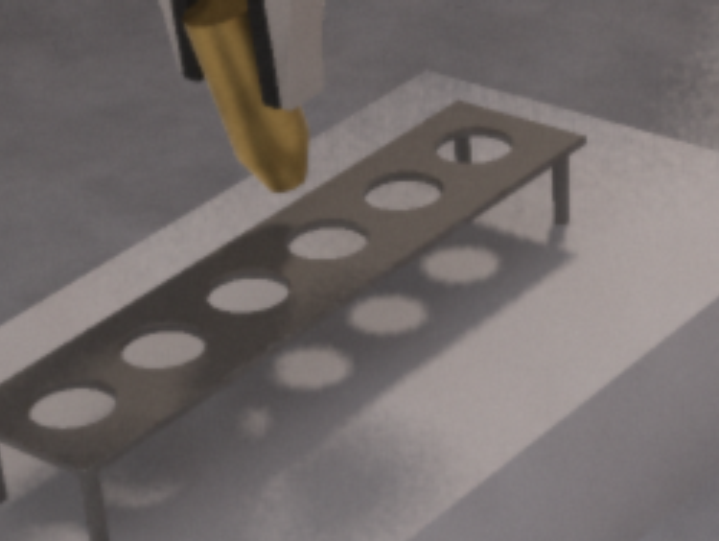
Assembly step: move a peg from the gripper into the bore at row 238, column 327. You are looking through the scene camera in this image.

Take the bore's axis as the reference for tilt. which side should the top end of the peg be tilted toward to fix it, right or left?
right

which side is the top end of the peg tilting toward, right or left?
left
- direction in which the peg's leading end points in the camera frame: [0.30, 0.73, 0.62]
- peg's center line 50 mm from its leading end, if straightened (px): (272, 10)
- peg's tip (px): (287, 182)
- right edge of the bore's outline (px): (367, 235)
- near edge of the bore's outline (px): (329, 257)
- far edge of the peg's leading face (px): (286, 172)
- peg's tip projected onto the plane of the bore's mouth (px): (290, 215)
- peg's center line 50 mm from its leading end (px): (226, 21)

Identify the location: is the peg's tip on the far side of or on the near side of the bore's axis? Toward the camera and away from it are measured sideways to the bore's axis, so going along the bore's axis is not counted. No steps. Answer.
far side

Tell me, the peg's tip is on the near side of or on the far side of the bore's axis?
far side
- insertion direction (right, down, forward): [0.05, 0.78, 0.62]
